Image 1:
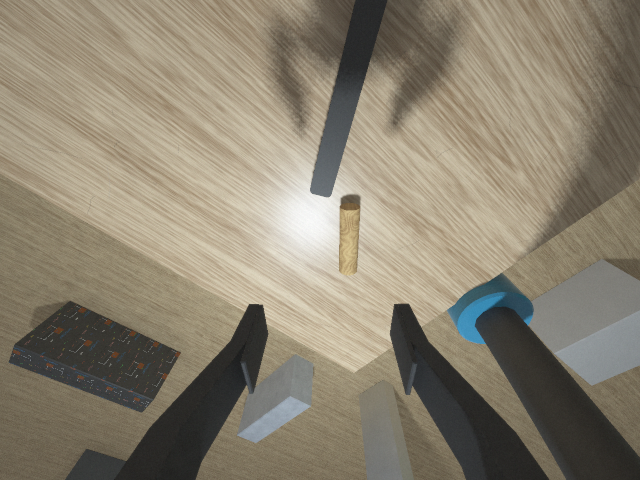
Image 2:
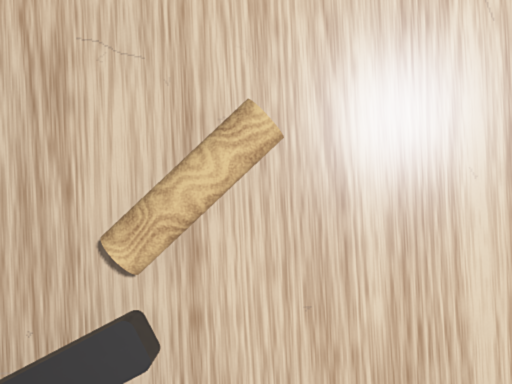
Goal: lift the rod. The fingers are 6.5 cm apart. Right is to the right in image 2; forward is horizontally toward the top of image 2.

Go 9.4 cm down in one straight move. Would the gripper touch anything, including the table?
No.
